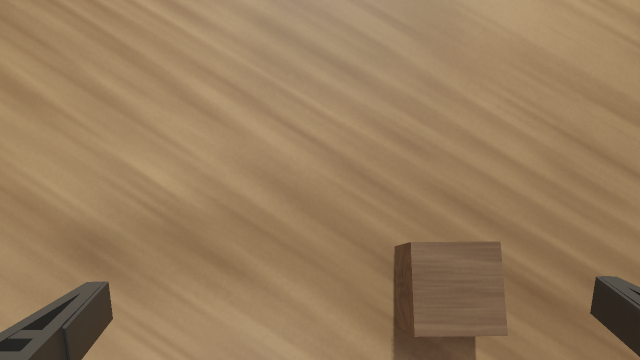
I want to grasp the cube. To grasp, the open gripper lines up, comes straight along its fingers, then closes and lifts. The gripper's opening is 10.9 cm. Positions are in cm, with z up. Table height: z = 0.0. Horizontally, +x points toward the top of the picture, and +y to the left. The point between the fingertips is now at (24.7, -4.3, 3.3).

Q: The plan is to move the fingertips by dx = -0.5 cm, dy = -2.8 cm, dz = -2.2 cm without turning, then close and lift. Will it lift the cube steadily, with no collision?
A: Yes

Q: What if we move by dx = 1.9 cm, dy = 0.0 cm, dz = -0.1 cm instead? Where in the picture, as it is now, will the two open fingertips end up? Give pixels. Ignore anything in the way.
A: (119, 215) and (581, 211)

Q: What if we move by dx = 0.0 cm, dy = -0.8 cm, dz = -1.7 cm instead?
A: (168, 296) and (583, 291)
